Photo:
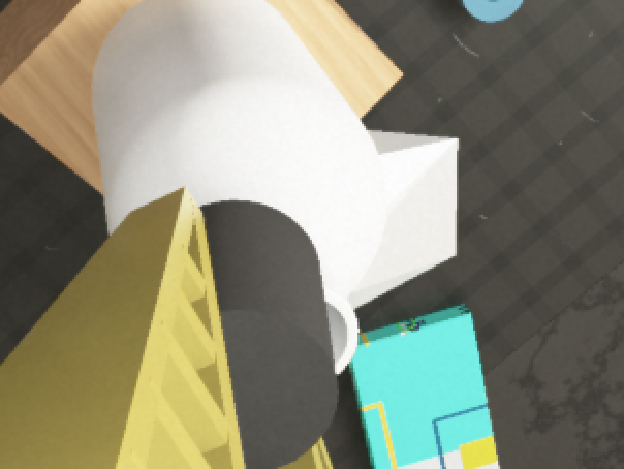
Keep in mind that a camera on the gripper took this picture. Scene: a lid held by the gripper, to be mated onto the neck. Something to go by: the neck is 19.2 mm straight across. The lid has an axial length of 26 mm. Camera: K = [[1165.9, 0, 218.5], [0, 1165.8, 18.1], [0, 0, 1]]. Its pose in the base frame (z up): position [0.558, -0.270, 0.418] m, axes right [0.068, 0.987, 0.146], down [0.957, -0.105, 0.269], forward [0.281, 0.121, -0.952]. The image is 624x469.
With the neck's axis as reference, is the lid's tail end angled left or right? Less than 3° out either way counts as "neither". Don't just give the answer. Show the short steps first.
Leading end at (234, 273)
20 mm back along its center line: (236, 362)
If it were straight, that would be at (260, 349)
The difference has a component of 26.4 px left
At about 7.92 px/mm, that's 26.4 / 7.92 = 3.3 mm
Its tail end leans asin(3.3 / 20) = 9° that way, so its leading end points right
Answer: left
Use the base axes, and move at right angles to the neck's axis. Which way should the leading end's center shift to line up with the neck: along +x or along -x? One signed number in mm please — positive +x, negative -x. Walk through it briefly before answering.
Move right ≈ 6.0 mm, along [-0.26, 0.97, 0.00]
Move to the far side ≈ 24.4 mm, along [0.97, 0.26, 0.00]
x: 6.0 × -0.26 + 24.4 × 0.97 = 22.1 mm
Answer: 22.1
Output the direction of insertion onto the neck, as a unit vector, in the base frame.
[0.00, 0.00, -1.00]
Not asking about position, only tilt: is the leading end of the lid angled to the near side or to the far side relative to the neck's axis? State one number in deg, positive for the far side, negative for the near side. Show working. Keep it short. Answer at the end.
Leading end at (234, 273)
20 mm back along its center line: (236, 362)
If it were straight, that would be at (260, 349)
The difference has a component of 5.4 px to the far side
At about 6.86 px/mm, that's 5.4 / 6.86 = 0.8 mm
Its tail end leans asin(0.8 / 20) = 2° that way, so its leading end points to the near side
Answer: -2
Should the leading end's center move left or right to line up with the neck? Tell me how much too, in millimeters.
6.0 mm right
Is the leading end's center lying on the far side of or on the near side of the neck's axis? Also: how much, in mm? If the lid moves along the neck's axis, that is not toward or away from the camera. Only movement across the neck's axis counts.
24.4 mm to the near side
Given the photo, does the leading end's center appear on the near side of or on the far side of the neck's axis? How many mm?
24.4 mm to the near side
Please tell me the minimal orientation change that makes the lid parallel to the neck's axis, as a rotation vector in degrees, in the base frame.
[-9, -5, 0]
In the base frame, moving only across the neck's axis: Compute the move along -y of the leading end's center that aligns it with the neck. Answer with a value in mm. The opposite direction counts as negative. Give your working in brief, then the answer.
Move right ≈ 6.0 mm, along [-0.26, 0.97, 0.00]
Move to the far side ≈ 24.4 mm, along [0.97, 0.26, 0.00]
y: 6.0 × 0.97 + 24.4 × 0.26 = 12.2 mm
Answer: -12.2
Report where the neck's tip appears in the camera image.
(301, 339)
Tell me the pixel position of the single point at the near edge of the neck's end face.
(283, 291)
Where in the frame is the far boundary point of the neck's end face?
(318, 387)
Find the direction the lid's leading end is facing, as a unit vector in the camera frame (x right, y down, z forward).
[0.00, -0.36, 0.93]
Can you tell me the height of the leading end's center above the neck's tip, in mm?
15.7
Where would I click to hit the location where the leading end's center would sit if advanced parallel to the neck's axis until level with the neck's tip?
(218, 225)
